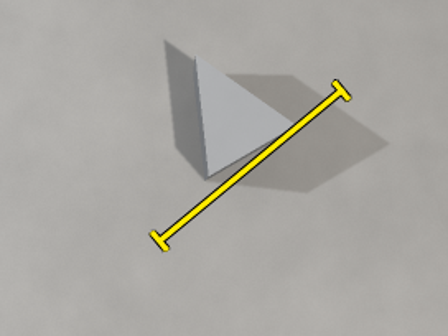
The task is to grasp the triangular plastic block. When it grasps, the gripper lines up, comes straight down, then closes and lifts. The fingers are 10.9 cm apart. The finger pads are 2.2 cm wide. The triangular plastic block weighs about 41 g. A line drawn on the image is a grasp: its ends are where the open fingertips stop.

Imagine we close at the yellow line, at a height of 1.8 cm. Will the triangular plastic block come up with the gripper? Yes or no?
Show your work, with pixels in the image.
Open fingertips: (159, 241) and (341, 90)
Way in: clear.
The fingers overlap it by 2.6 cm from their tips.
Width at the pads: 4.1 cm
Once gripped, the pads press on it head-on.
Weight: about 41 g
Center of mass: (229, 124), 1.5 cm horizontally from the middle of where it's gripped
The pads can hold that.
Answer: Yes
